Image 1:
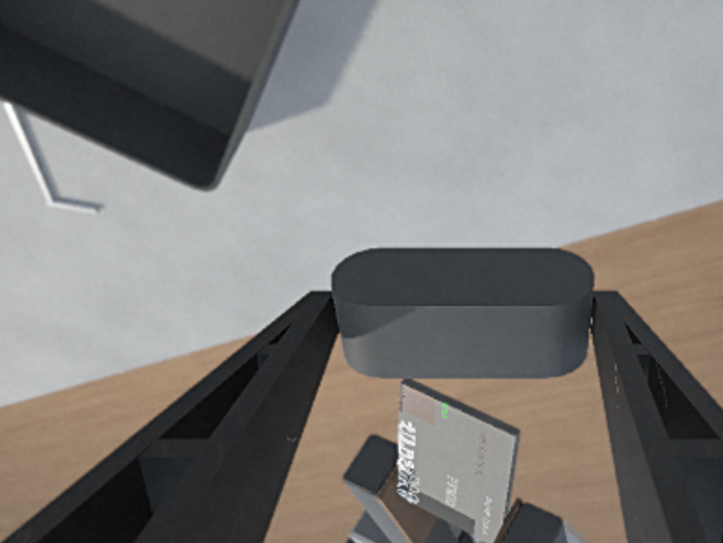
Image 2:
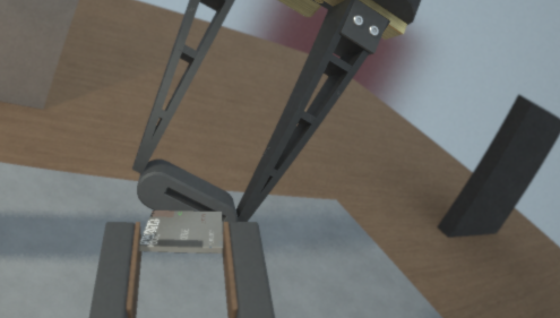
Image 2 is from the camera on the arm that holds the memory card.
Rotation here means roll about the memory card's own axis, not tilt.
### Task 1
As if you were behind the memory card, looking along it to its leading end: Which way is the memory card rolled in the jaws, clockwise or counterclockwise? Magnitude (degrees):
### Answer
clockwise, 0.2°
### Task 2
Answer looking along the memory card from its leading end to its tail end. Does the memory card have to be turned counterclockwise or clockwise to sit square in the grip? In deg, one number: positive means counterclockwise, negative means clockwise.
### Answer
-0.2
